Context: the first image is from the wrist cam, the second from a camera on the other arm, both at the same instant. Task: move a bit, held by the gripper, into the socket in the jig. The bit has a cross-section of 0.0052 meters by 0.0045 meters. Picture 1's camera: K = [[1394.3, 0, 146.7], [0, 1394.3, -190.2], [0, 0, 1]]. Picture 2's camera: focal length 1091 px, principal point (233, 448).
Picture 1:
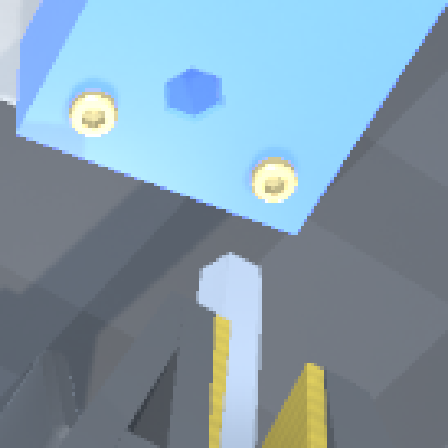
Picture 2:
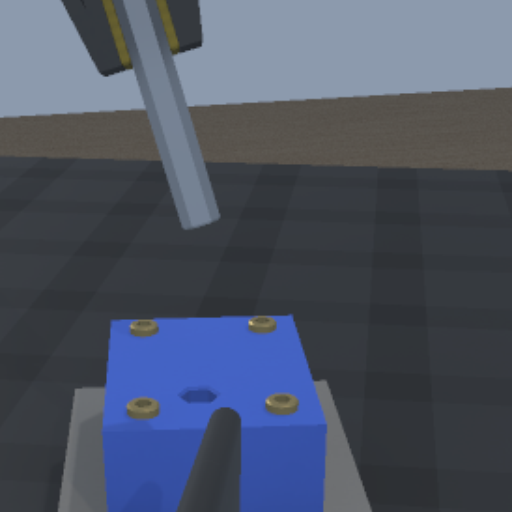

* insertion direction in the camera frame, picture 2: [0.00, 0.88, 0.47]
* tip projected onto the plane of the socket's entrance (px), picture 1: (202, 95)
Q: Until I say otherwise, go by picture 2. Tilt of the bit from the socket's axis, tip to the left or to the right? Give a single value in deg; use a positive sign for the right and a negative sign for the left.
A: 16
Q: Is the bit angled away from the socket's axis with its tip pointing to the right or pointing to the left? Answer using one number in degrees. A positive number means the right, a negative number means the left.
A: 16
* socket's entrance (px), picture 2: (199, 394)
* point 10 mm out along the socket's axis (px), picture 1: (203, 162)
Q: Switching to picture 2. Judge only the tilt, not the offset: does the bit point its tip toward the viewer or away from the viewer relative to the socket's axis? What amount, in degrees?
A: toward, 12 degrees
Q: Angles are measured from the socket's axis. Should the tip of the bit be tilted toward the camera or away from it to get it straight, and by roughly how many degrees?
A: Away from the camera, 12°
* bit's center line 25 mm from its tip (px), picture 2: (143, 31)
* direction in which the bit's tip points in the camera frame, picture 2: [0.29, 0.92, 0.28]
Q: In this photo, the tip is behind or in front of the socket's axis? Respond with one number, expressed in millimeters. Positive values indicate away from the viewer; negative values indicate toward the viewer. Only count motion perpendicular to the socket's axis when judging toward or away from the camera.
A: 0.3
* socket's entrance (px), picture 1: (193, 95)
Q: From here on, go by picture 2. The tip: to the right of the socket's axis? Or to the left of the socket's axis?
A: right
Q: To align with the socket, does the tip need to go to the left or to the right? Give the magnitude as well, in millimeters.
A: left, 0.8 mm
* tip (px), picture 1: (232, 282)
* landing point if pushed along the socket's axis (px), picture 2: (204, 393)
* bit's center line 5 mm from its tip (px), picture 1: (229, 312)
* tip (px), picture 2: (202, 224)
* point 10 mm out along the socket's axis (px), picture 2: (197, 329)
